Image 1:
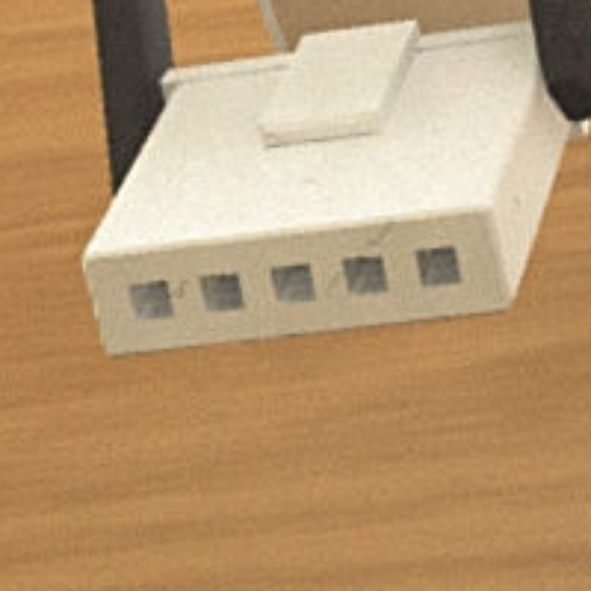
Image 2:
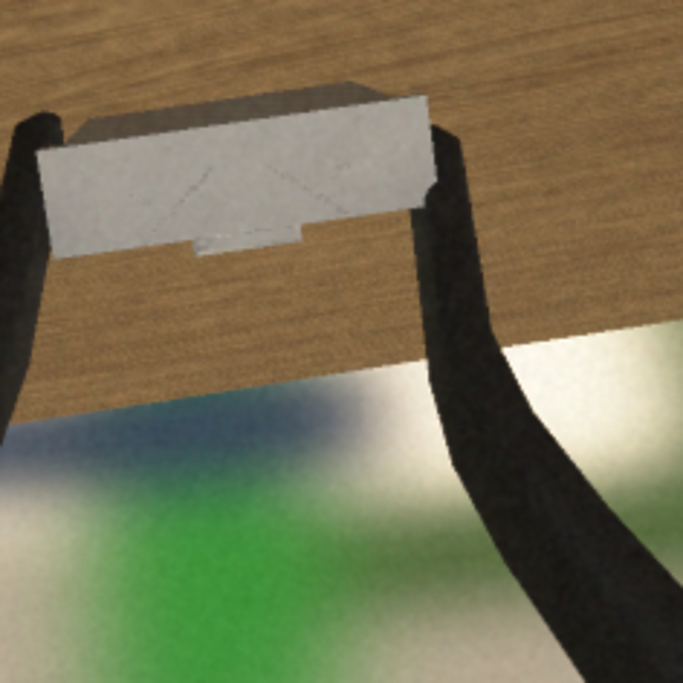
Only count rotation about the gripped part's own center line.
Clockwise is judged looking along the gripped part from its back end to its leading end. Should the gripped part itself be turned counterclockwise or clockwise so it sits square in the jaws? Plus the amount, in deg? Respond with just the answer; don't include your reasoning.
Clockwise, 10 deg

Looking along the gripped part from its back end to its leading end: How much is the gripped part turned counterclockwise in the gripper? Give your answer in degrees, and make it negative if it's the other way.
+10

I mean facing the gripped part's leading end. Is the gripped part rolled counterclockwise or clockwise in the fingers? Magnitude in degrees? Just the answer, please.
Clockwise, 10 deg
